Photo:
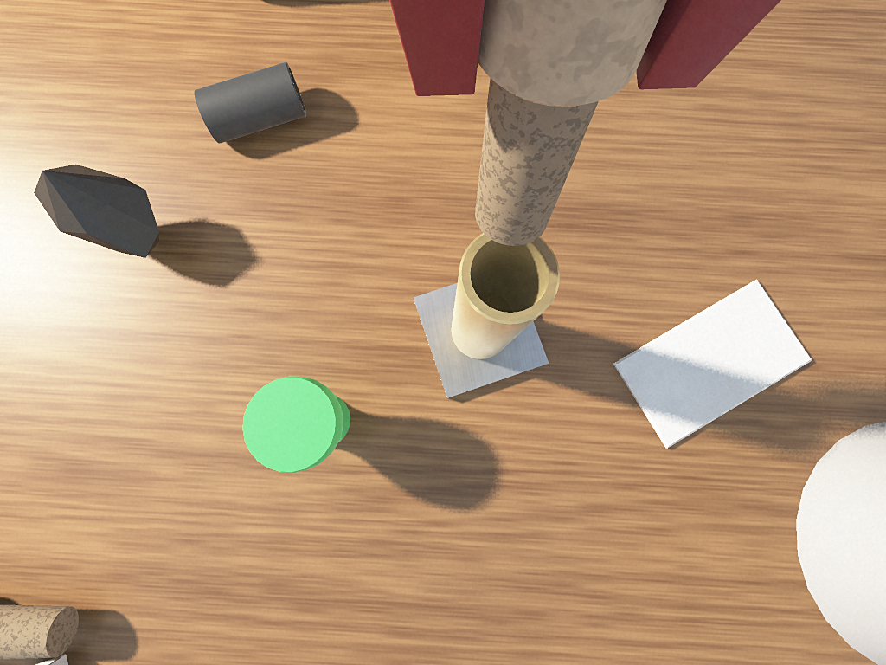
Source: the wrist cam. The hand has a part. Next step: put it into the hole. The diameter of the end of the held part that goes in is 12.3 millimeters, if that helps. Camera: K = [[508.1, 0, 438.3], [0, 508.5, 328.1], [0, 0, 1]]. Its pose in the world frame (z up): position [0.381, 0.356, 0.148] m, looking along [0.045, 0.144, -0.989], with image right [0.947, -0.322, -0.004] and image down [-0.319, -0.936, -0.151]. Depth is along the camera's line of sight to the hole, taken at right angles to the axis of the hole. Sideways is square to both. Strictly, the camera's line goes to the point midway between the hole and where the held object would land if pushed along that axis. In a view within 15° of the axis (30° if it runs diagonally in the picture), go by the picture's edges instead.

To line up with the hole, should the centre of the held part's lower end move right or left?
right
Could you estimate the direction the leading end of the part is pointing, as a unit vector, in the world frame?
[-0.12, -0.25, -0.96]
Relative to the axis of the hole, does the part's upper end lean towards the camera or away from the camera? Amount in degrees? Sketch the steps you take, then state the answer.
If it were straight, the part would be seen about 23° from end-on
It's seen about 38° from end-on
Its upper end leans 38 - 23 = 15° away from the camera, so its leading end points towards the camera
Final answer: away, 15°
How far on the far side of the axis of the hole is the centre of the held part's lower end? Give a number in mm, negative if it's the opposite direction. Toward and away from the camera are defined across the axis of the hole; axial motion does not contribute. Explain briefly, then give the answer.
Leading end at (511, 215), hole at (509, 273)
Gap along the axis ≈ 6.8 mm
Pushed straight in, it lands at (505, 230)
Its miss has a component of 38.6 px away from the camera
Scale that way ≈ 5.82 px/mm
Offset = 38.6 / 5.82 = 6.6 mm
Final answer: +6.6
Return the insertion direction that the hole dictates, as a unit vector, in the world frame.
[0.00, 0.00, -1.00]
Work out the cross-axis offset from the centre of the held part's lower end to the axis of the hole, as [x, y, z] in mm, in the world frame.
[-1.9, -7.2, 0.0]
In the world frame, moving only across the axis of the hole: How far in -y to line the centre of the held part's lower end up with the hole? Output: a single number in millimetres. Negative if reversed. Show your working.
Move right ≈ 3.5 mm, along [0.74, -0.68, 0.00]
Move away from the camera ≈ -6.6 mm, along [0.68, 0.74, 0.00]
y: 3.5 × -0.68 + -6.6 × 0.74 = -7.3 mm
Final answer: +7.3
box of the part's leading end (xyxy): [475, 186, 547, 245]
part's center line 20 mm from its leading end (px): (538, 110)
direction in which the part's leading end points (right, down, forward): [-0.03, 0.41, 0.91]
